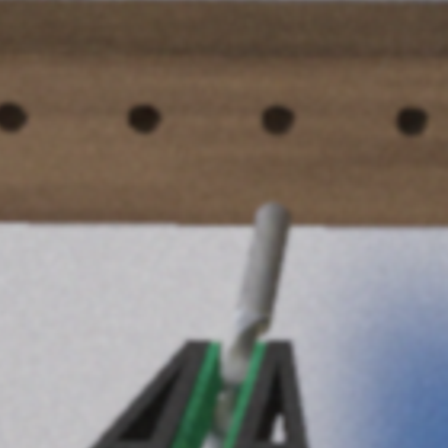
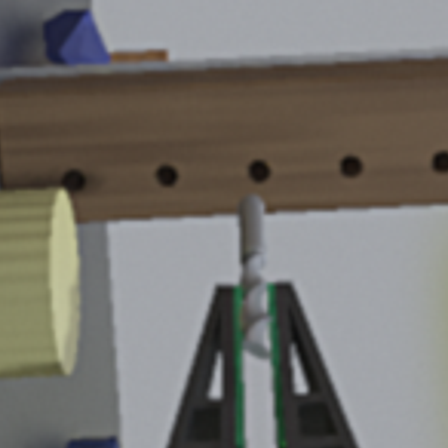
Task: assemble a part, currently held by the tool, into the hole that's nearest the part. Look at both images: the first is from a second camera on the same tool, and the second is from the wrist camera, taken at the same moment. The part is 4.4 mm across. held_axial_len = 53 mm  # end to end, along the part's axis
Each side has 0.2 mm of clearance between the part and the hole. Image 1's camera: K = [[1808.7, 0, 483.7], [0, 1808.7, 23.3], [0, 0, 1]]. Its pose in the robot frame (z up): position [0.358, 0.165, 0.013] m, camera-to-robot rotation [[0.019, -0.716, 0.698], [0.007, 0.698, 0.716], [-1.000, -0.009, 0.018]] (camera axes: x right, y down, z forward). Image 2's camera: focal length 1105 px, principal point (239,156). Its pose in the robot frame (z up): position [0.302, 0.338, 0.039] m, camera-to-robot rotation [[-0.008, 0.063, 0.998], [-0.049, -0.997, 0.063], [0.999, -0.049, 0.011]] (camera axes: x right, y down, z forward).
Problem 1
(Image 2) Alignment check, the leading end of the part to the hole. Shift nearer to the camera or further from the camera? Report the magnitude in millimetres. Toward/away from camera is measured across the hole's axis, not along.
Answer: 0.3 mm further

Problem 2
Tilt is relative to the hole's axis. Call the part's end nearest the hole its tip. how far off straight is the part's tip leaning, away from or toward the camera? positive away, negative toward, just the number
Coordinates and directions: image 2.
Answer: -4°
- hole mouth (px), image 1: (278,120)
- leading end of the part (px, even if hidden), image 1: (274,217)
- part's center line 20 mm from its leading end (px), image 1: (255,305)
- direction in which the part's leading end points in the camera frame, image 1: [0.00, -0.40, 0.91]
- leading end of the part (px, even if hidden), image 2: (250,205)
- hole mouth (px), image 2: (258,171)
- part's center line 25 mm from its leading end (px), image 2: (253,263)
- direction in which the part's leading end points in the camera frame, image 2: [-0.01, -0.31, 0.95]
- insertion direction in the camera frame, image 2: [-0.02, -0.25, 0.97]
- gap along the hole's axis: 23.0 mm
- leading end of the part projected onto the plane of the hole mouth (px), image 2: (246,171)
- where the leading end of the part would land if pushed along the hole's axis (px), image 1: (295,121)
